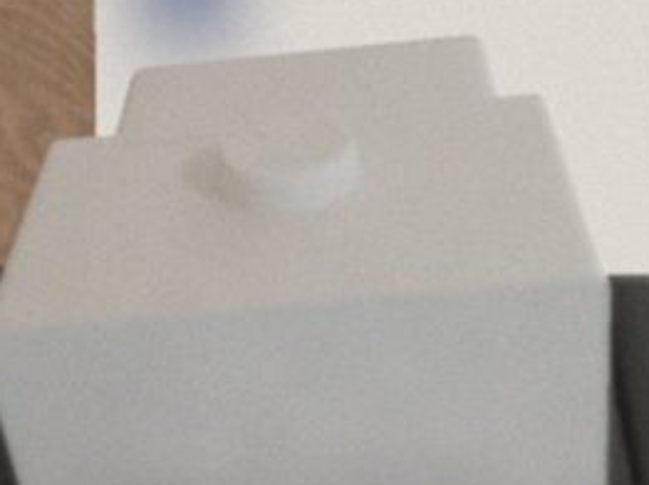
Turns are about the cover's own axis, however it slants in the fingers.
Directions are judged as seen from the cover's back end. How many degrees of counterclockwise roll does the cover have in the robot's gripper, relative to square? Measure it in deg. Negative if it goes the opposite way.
7

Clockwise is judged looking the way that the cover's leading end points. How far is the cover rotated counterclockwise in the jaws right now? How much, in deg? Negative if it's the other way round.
7
